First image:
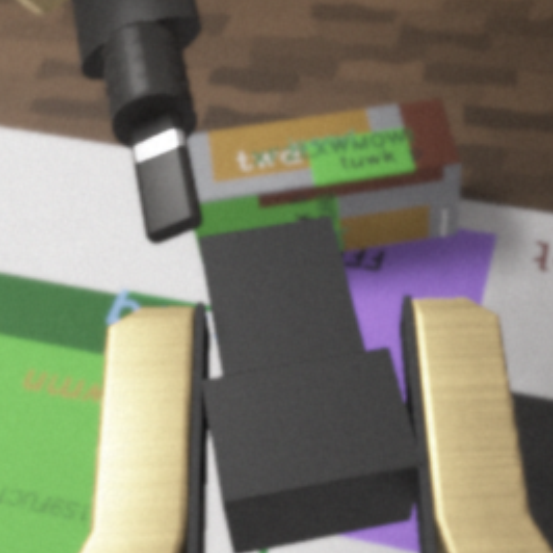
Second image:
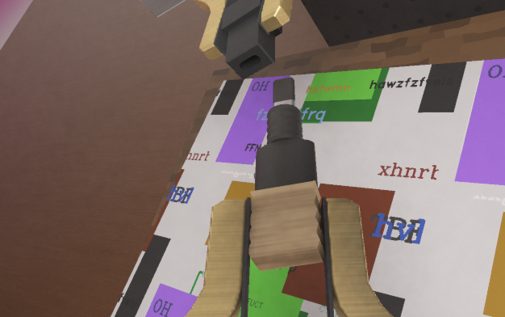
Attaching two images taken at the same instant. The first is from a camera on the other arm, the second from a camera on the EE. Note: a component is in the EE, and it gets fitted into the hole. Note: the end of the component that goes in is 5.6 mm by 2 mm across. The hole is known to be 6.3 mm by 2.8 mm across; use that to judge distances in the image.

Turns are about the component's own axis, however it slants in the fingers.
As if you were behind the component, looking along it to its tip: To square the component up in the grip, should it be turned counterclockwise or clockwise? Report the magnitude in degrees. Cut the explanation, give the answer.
14 degrees clockwise
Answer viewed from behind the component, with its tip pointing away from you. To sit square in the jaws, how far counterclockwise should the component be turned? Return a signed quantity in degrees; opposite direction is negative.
-14
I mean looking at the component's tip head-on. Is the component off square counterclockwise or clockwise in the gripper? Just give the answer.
Clockwise
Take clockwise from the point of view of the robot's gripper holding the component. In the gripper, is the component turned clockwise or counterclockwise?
Counterclockwise
